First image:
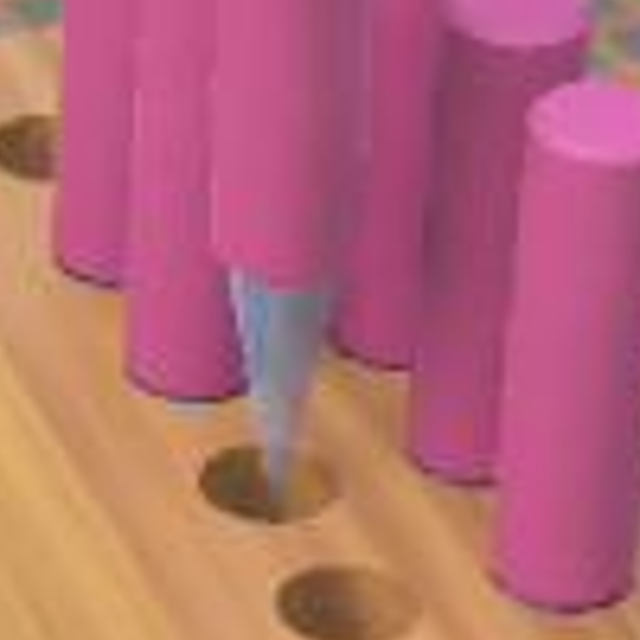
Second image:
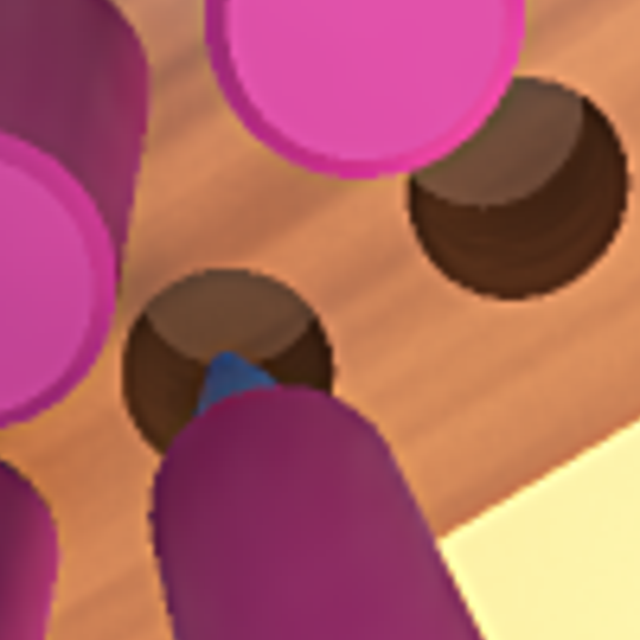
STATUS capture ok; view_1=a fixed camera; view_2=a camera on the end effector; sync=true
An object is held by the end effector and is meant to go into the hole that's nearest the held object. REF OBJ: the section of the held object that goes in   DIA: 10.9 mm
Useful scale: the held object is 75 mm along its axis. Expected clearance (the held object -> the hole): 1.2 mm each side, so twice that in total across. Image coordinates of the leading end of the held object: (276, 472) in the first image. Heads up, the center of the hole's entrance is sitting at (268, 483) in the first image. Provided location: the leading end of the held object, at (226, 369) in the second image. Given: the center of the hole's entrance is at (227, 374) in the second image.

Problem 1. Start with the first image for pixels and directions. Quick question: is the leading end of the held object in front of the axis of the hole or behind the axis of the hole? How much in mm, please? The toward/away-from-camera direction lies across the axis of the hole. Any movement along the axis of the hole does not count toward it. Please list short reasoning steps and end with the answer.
The first image: tip at (276, 472), hole at (268, 483)
The second image: tip at (226, 369), hole at (227, 374)
Let g be the gap along the axis, d the offset away from the first image's camera, and s the offset to the right in the first image
s ≈ 0.7 mm
In the first image it looks 1.1 mm out along the axis: 0.83 g + 0.55 d = 1.1
In the second image it looks 0.0 mm across the axis (right is positive): -0.98 d - 0.21 s = 0.0
Solving: g = 1.4 mm, d = -0.2 mm
Final answer: 0.2 mm in front

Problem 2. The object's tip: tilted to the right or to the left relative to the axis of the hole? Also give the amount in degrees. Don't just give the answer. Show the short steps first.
Tip at (276, 472)
50 mm back along its center line: (294, 35)
If it were straight, that would be at (310, 4)
The difference has a component of 13.8 px to the left
At about 11.35 px/mm, that's 13.8 / 11.35 = 1.2 mm
Its rear end leans asin(1.2 / 50) = 1° that way, so its tip points to the right
Final answer: 1 degree right

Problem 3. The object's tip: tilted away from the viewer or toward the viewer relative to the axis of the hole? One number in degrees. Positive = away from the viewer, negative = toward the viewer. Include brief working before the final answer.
If it were straight, the object would be seen about 56° from end-on
It's seen about 51° from end-on
Its rear end leans 56 - 51 = 5° toward the viewer, so its tip points away from the viewer
Final answer: 5
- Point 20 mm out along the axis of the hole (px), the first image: (281, 301)
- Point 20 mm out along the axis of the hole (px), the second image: (224, 472)
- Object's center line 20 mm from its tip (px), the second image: (262, 469)
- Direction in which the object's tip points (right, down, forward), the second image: [-0.07, -0.44, 0.89]
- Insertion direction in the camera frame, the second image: [0.03, -0.44, 0.90]
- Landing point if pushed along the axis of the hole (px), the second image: (227, 363)
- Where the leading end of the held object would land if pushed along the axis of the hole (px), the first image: (276, 484)
